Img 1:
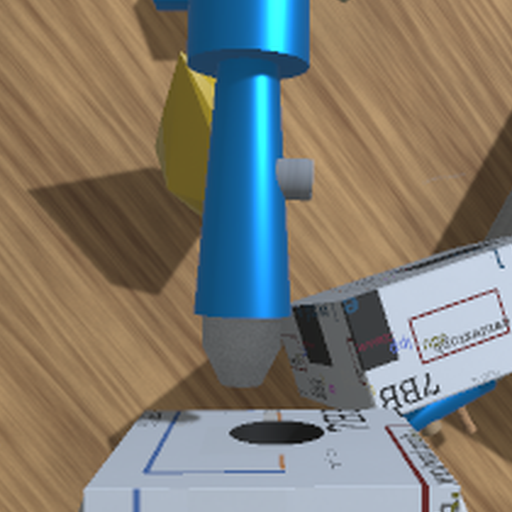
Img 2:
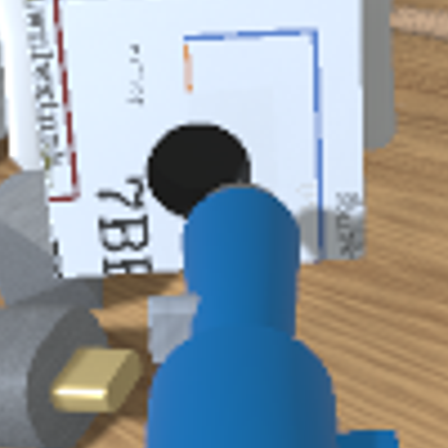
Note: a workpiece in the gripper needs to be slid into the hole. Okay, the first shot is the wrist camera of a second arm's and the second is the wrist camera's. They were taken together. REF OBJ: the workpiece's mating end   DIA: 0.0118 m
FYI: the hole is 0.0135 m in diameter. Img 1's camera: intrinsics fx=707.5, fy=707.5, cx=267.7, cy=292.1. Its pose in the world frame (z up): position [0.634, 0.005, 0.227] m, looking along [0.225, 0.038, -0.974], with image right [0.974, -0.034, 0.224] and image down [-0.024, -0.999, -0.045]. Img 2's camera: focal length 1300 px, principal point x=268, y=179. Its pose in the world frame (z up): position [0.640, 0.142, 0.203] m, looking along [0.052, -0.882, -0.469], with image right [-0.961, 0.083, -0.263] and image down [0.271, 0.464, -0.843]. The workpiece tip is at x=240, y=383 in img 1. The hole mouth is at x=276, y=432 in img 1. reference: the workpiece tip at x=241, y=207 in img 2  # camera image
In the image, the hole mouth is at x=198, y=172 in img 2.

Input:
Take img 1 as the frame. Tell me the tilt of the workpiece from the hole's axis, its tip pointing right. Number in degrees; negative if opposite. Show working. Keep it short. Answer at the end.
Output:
Tip at x=240, y=383
50 mm back along its center line: x=248, y=43
If it were straight, that would be at x=236, y=42
The difference has a component of 11.9 px right
At about 6.88 px/mm, that's 11.9 / 6.88 = 1.7 mm
Its back end leans asin(1.7 / 50) = 2° that way, so its tip points left
So: -2
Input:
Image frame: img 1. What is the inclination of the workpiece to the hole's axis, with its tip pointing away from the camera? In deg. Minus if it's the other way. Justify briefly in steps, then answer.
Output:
Tip at x=240, y=383
50 mm back along its center line: x=248, y=43
If it were straight, that would be at x=236, y=42
The difference has a component of 1.1 px farther from the camera
At about 2.0 px/mm, that's 1.1 / 2.0 = 0.6 mm
Its back end leans asin(0.6 / 50) = 1° that way, so its tip points closer to the camera
So: -1
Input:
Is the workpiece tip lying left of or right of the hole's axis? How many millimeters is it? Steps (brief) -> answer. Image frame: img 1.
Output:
Tip at x=240, y=383, hole at x=276, y=432
Gap along the axis ≈ 6.7 mm
Pushed straight in, it lands at x=241, y=427
Its miss has a component of 35.4 px left
Scale that way ≈ 6.75 px/mm
Offset = 35.4 / 6.75 = 5.2 mm
So: 5.2 mm left
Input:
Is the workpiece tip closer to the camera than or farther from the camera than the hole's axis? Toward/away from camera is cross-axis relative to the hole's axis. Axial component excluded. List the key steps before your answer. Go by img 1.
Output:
Img 1: tip at x=240, y=383, hole at x=276, y=432
Img 2: tip at x=241, y=207, hole at x=198, y=172
Let g be the gap along the axis, d the offset away from img 1's camera, and s the offset to the right in img 1
s ≈ -5.2 mm
In img 1 it looks 7.1 mm out along the axis: 0.97 g + 0.25 d + 0.01 s = 7.1
In img 2 it looks 4.6 mm out along the axis: 0.37 g + 0.93 d + 0.06 s = 4.6
Solving: g = 6.7 mm, d = 2.6 mm
So: Farther
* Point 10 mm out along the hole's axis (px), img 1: x=276, y=364
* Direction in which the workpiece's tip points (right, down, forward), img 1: [-0.02, 1.00, 0.05]
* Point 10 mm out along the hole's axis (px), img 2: x=199, y=201
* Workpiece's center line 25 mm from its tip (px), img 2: x=241, y=298
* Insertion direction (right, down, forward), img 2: [-0.06, -0.37, 0.93]
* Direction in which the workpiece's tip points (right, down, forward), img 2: [-0.02, -0.39, 0.92]
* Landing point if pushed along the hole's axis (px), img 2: x=239, y=187
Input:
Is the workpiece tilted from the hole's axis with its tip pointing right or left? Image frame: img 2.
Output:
Right
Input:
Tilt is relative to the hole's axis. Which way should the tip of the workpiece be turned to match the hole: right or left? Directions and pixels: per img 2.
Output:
Left
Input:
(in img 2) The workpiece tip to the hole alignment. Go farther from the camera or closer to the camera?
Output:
Closer
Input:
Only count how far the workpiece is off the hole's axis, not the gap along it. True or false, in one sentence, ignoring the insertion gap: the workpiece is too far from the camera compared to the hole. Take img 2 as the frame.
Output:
True, it is too far from the camera.
